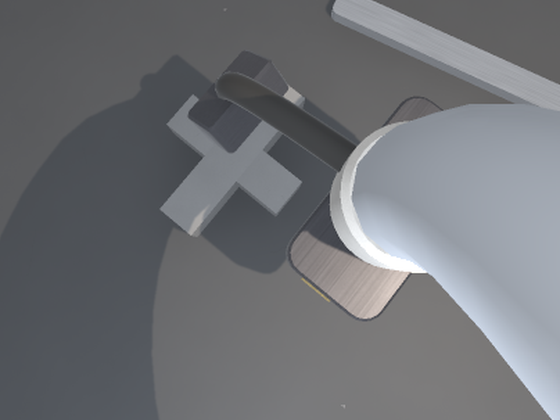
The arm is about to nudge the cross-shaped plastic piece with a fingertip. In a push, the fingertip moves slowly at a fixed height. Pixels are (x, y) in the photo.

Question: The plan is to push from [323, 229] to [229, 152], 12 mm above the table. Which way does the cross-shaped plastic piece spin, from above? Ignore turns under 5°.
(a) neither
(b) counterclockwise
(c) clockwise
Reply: a
